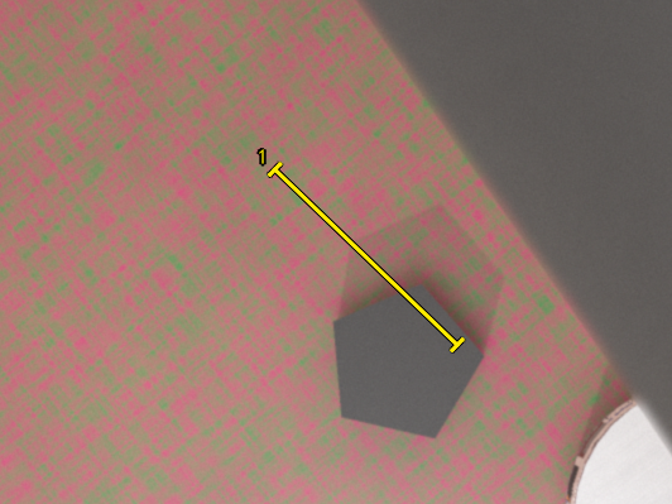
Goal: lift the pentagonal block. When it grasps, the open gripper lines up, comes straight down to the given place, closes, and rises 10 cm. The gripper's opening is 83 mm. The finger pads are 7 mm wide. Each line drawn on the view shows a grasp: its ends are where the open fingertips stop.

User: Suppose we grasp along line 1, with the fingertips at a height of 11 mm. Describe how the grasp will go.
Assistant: A finger hits the pentagonal block on the way in.
